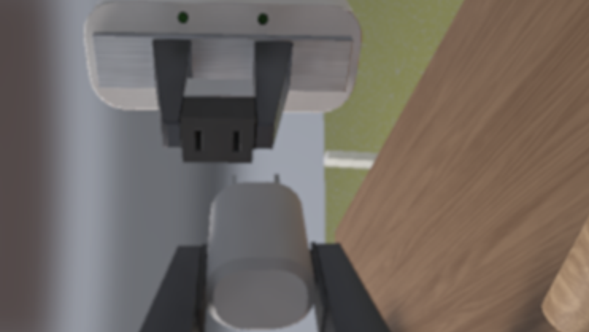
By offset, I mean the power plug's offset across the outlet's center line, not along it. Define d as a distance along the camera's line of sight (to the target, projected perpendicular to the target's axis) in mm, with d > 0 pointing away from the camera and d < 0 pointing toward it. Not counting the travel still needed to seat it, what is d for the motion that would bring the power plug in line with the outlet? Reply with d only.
-2.8
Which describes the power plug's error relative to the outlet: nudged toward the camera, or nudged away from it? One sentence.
It's nudged away from the camera.
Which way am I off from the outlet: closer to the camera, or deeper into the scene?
Deeper into the scene.
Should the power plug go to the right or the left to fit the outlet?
It should go to the left.
